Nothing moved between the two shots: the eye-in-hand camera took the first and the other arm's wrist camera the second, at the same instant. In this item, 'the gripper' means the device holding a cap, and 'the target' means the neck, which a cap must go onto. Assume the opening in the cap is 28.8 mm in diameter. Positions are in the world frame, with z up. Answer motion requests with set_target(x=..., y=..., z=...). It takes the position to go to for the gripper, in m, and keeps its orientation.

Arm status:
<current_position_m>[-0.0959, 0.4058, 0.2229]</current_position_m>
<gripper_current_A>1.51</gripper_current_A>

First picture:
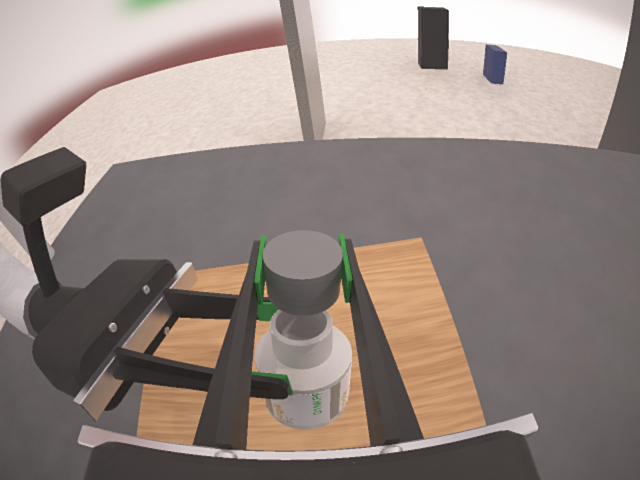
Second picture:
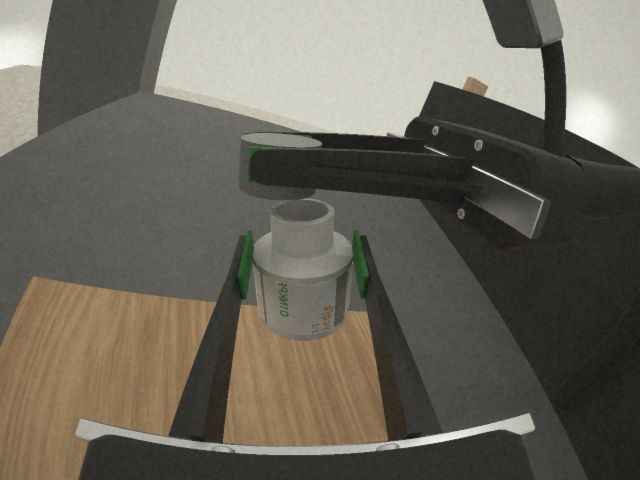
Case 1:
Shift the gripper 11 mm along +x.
set_target(x=-0.0849, y=0.4058, z=0.2229)
